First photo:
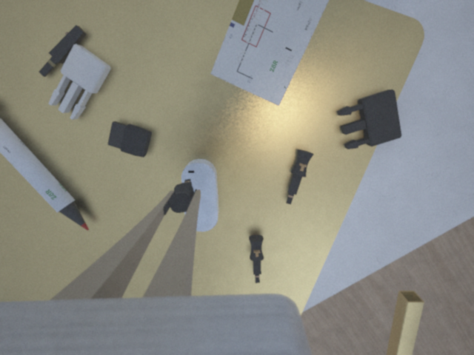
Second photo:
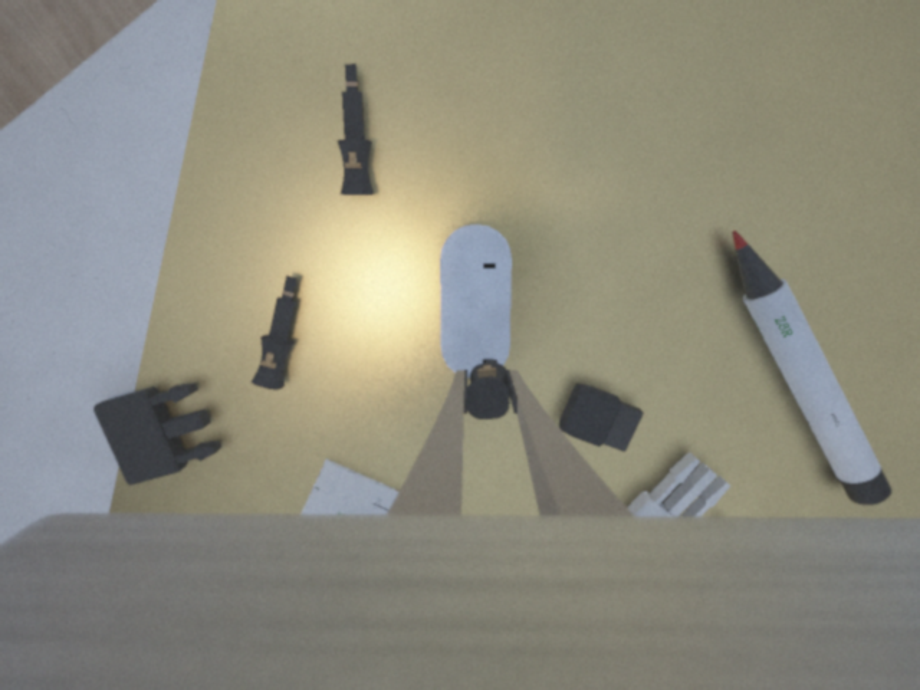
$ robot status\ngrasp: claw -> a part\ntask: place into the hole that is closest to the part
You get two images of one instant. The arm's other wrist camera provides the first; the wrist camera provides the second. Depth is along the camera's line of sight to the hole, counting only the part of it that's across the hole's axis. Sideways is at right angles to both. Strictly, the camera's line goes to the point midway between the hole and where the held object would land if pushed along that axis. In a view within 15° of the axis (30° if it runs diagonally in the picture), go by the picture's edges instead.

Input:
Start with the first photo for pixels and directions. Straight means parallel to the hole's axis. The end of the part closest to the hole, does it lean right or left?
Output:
It leans left.
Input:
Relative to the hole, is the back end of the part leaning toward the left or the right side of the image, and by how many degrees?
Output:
Toward the right side, 3.6 degrees
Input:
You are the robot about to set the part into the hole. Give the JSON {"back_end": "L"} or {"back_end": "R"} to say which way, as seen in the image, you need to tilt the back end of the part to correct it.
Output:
{"back_end": "L"}
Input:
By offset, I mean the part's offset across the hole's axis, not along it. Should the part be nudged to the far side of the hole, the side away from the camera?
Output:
No
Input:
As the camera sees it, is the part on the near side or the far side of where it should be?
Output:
the far side
